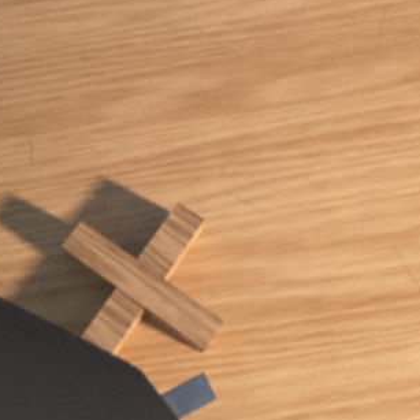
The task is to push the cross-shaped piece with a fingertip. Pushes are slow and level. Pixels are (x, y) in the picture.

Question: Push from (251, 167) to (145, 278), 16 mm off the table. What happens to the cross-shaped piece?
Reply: It slides along with almost no turn.
